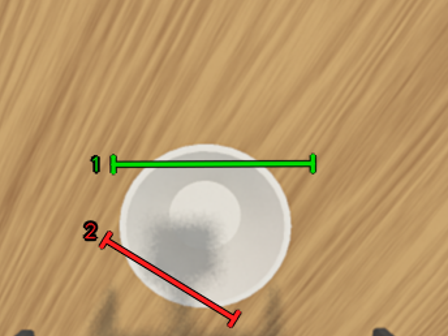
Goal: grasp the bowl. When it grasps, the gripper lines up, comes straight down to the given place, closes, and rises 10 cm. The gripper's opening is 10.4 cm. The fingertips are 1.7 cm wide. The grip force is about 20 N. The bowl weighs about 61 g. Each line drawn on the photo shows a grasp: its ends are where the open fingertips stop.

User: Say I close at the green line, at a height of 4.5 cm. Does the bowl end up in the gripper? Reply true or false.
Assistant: false
